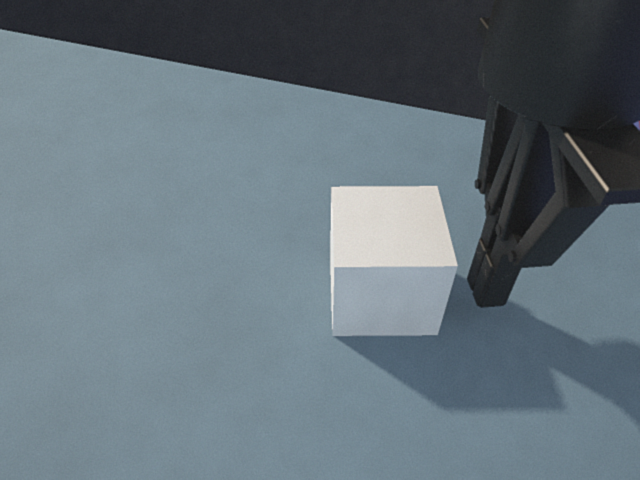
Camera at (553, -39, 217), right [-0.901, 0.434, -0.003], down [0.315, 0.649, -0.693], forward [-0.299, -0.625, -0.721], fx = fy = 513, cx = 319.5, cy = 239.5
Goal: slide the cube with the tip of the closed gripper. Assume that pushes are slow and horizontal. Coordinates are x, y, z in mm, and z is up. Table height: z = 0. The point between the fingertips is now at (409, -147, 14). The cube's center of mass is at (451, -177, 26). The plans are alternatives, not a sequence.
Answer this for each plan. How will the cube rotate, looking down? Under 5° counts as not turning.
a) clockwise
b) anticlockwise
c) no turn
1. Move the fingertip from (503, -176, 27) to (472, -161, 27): b
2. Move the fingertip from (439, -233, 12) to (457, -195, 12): b
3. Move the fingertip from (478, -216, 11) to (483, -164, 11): b
